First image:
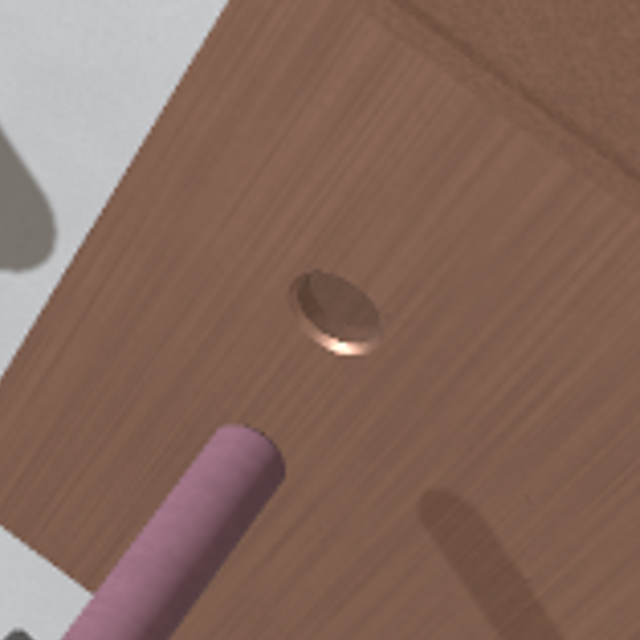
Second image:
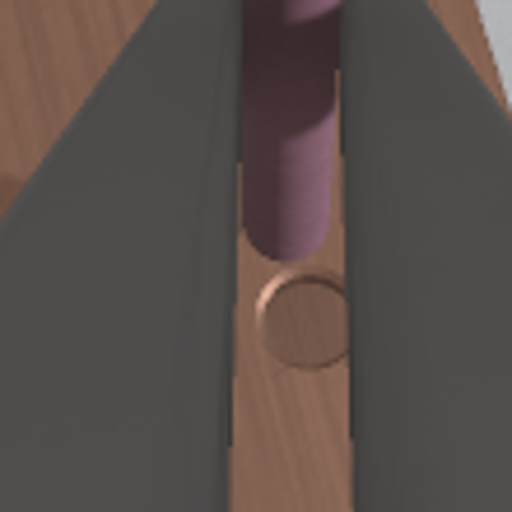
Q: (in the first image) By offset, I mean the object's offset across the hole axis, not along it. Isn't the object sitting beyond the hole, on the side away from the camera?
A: Yes

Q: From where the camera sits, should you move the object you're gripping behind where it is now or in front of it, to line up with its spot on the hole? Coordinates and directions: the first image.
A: In front

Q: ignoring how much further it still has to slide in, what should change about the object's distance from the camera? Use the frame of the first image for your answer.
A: make it closer
